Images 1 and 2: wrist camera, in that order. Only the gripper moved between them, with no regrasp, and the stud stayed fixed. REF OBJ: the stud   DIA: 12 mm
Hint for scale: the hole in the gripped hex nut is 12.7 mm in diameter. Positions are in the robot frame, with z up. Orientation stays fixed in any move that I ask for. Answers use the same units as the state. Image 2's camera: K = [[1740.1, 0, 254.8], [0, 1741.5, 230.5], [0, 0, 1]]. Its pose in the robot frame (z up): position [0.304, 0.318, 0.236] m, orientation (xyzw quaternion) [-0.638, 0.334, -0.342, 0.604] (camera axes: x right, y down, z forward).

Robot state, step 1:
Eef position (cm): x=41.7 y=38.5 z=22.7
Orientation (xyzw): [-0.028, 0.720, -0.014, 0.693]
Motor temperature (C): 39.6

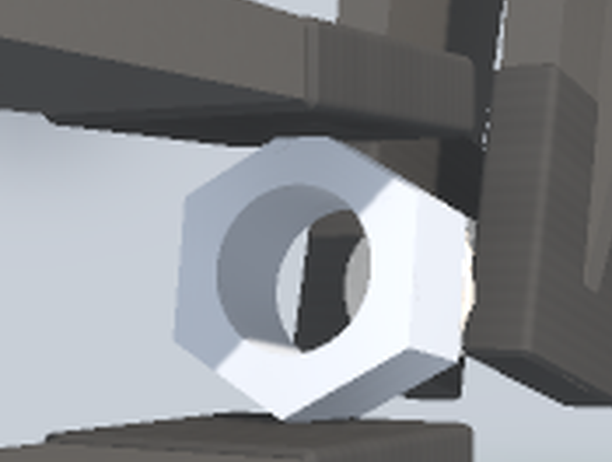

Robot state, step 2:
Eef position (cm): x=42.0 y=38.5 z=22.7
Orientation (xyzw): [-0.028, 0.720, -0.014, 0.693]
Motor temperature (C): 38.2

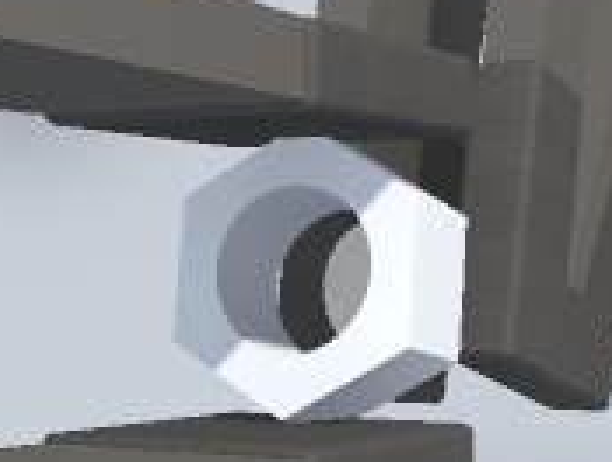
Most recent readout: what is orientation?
[-0.028, 0.720, -0.014, 0.693]
